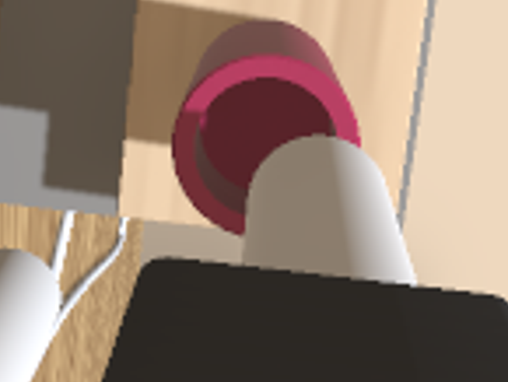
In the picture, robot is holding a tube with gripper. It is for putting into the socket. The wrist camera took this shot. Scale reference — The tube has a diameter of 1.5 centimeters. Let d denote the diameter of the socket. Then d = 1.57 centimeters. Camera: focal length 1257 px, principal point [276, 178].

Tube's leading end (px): [318, 204]
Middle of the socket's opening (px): [266, 148]
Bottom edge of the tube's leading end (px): [317, 271]
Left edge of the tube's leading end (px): [247, 204]
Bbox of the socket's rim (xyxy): [194, 77, 338, 218]
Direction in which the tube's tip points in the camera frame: [0.00, -0.25, 0.97]
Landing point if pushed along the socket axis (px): [316, 194]

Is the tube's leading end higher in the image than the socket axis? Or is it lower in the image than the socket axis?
Lower

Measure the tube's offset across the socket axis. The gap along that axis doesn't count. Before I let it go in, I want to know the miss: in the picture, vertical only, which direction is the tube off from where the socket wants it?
Down

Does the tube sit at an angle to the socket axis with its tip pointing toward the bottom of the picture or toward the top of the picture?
Up

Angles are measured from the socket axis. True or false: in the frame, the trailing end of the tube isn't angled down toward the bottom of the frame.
False
